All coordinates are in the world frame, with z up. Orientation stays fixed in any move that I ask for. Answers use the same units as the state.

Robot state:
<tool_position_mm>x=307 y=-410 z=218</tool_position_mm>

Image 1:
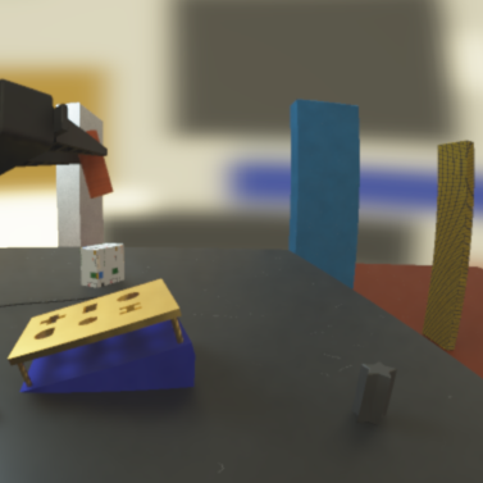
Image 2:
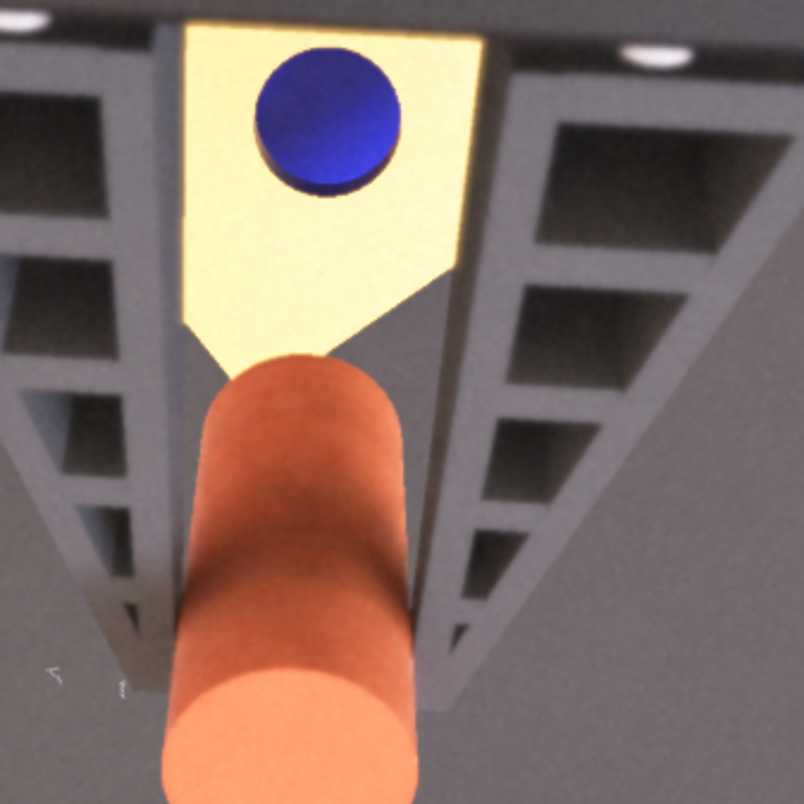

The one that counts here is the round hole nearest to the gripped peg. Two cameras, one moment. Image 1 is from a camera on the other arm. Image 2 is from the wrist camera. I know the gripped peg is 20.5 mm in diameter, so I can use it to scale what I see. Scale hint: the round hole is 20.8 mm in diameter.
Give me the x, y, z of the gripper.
x=307 y=-410 z=218
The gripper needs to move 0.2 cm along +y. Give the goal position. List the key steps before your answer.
Now at x=307 y=-410 z=218
Move by x=0 y=2 z=0
x: 307 + 0 = 307
y: -410 + 2 = -408
z: 218 + 0 = 218
Answer: x=307 y=-408 z=218
